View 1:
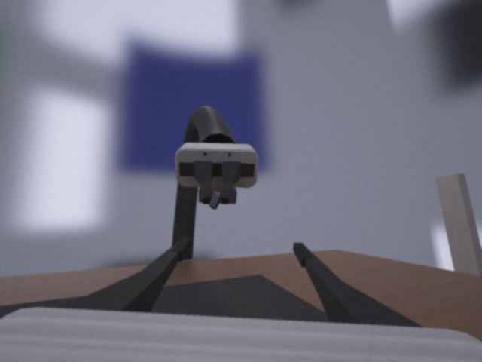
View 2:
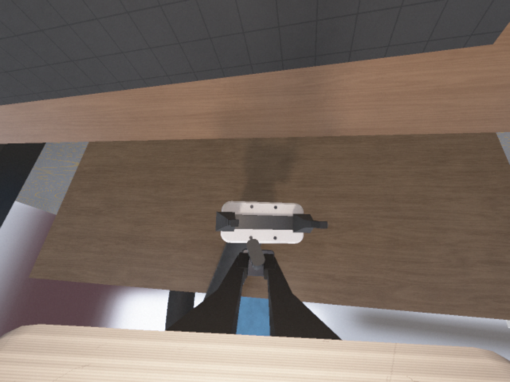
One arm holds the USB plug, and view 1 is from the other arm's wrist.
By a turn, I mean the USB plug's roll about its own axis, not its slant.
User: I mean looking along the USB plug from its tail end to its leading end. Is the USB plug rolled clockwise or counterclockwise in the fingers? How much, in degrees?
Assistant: 23° counterclockwise
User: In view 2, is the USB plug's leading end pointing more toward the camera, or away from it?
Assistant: away
